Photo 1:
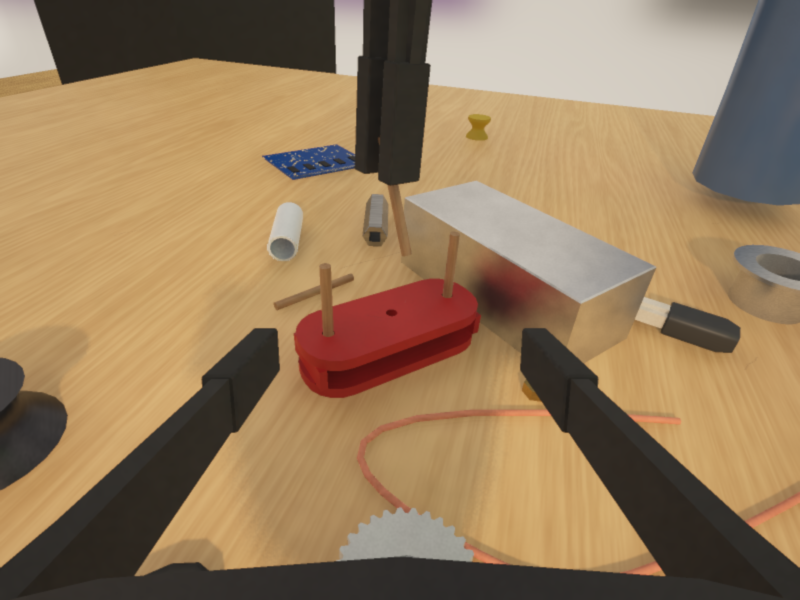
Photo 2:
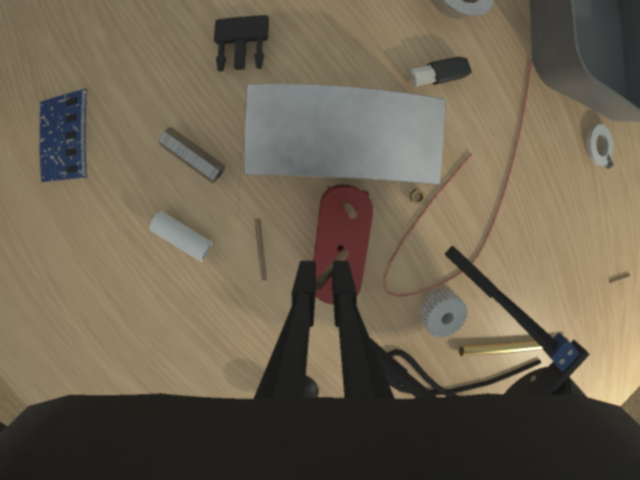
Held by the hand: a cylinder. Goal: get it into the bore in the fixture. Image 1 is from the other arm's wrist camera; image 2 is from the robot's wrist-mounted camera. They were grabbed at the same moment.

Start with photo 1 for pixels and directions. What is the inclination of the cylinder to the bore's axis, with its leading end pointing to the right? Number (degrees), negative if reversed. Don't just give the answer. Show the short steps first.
Leading end at x=406, y=254
20 mm back along its center line: x=396, y=204
If it were straight, that would be at x=409, y=207
The difference has a component of 13.3 px to the left
At about 2.68 px/mm, that's 13.3 / 2.68 = 5.0 mm
Its tail end leans asin(5.0 / 20) = 14° that way, so its leading end points to the right
=> +14
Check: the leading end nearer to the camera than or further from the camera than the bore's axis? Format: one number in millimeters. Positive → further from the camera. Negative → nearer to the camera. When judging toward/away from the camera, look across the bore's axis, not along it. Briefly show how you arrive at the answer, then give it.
Photo 1: leading end at x=406, y=254, bore at x=391, y=312
Photo 2: leading end at x=345, y=252, bore at x=340, y=248
Let g be the gap along the axis, d the offset away from photo 1's camera, and s the offset to the right in photo 1
s ≈ 4.8 mm
In photo 1 it looks 23.0 mm out along the axis: 0.8 g + 0.59 d - 0.01 s = 23.0
In photo 2 it looks 2.9 mm out along the axis: 0.32 g - 0.79 d - 0.52 s = 2.9
Solving: g = 26.1 mm, d = 3.7 mm
=> +3.7
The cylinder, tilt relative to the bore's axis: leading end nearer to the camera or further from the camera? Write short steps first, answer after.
If it were straight, the cylinder would be seen about 61° from end-on
It's seen about 77° from end-on
Its tail end leans 77 - 61 = 16° further from the camera, so its leading end points nearer to the camera
=> nearer
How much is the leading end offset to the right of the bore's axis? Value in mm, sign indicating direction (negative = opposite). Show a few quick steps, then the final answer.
Leading end at x=406, y=254, bore at x=391, y=312
Gap along the axis ≈ 25.9 mm
Pushed straight in, it lands at x=403, y=308
Its miss has a component of 11.3 px to the right
Scale that way ≈ 2.38 px/mm
Offset = 11.3 / 2.38 = 4.7 mm
=> +4.7
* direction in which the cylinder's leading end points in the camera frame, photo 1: [0.19, 0.93, 0.31]
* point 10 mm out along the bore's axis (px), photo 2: x=342, y=253
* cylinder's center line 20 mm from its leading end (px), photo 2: x=334, y=265
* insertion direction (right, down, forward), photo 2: [-0.04, -0.29, 0.96]
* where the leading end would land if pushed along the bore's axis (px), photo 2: x=340, y=239
